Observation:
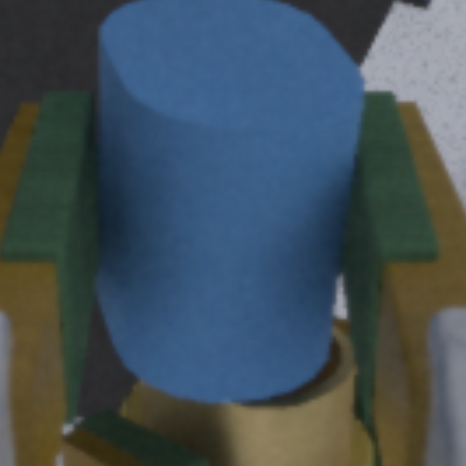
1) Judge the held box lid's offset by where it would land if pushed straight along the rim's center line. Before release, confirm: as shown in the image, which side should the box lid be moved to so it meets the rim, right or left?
Right

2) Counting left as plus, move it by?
-4 mm

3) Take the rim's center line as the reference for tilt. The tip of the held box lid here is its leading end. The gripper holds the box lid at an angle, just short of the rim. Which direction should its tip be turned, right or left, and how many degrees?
Right, 3.8 degrees

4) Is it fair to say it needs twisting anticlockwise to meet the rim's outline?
Yes

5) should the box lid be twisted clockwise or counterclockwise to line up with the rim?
counterclockwise

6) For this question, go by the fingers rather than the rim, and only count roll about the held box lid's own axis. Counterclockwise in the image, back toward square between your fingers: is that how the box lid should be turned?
No

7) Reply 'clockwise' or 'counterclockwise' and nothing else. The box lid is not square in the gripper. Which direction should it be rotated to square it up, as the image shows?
clockwise

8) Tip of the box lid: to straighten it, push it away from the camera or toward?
Toward
